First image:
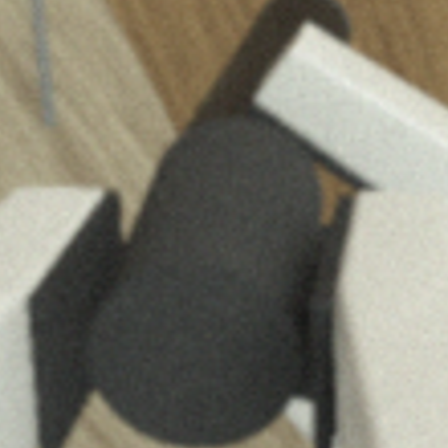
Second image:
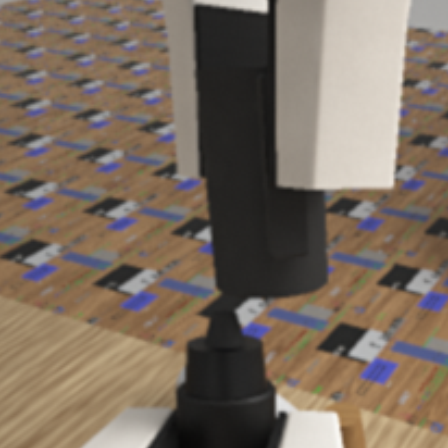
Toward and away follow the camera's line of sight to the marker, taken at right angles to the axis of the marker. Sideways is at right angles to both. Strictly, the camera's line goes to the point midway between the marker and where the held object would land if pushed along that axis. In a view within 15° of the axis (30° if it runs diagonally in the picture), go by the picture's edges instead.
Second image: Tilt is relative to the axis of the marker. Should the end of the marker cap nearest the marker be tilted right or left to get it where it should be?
left
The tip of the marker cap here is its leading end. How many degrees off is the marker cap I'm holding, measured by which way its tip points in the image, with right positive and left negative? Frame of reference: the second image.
3°
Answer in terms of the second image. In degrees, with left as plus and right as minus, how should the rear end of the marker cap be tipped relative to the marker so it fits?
-3°
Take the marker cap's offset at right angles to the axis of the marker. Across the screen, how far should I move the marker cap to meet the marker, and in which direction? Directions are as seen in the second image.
8.5 mm to the left
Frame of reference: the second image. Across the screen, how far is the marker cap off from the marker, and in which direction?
8.5 mm to the right
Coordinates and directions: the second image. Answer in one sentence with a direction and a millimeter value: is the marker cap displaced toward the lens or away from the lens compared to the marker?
It is displaced 1.1 mm toward the lens.
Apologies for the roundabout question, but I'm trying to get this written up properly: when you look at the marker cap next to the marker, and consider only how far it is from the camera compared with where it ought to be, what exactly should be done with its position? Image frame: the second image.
Move it farther from the camera
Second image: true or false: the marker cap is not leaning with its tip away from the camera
false
